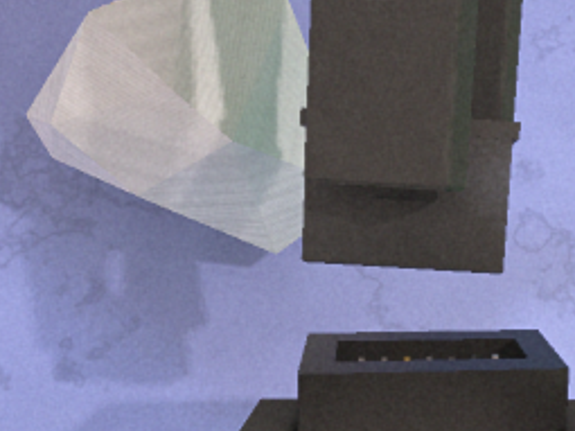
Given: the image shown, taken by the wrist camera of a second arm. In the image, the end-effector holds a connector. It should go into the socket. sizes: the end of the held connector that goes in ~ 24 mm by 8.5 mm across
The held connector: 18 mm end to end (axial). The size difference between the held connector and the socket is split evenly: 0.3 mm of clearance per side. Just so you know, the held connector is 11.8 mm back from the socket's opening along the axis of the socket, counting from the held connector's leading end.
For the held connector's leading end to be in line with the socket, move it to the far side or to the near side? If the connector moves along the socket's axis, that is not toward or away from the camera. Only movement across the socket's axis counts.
Far side
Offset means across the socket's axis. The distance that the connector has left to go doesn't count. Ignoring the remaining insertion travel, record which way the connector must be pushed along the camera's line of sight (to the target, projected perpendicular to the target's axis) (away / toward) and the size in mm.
Away, 3.0 mm
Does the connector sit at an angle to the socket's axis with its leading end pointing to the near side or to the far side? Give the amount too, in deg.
6 deg to the near side
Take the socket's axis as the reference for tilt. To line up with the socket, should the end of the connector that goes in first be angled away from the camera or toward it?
away
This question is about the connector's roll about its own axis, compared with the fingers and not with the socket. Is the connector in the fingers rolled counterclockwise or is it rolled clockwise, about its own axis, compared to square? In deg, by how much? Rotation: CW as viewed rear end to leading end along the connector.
19 deg counterclockwise
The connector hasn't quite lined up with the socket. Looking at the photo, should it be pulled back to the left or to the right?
It should be pulled back to the right.
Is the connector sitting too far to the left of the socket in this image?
Yes
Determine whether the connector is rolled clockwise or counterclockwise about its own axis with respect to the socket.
Clockwise
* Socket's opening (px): (430, 349)
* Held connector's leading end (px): (404, 265)
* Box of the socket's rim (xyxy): [334, 338, 528, 362]
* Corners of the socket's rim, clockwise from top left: (337, 341), (514, 338), (528, 358), (334, 362)
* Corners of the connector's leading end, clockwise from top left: (301, 262), (313, 256), (497, 267), (503, 274)
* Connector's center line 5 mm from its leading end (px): (406, 224)
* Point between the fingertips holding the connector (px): (416, 189)
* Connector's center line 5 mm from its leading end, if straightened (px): (404, 225)
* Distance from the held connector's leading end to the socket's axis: 4.5 mm
